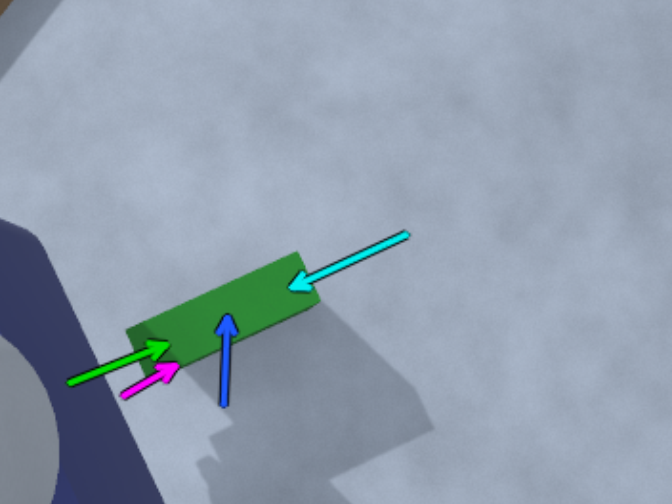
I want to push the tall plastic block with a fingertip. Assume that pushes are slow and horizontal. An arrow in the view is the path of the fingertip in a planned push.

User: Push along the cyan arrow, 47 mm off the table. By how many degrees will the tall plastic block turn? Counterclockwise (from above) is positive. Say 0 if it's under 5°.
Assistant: 0
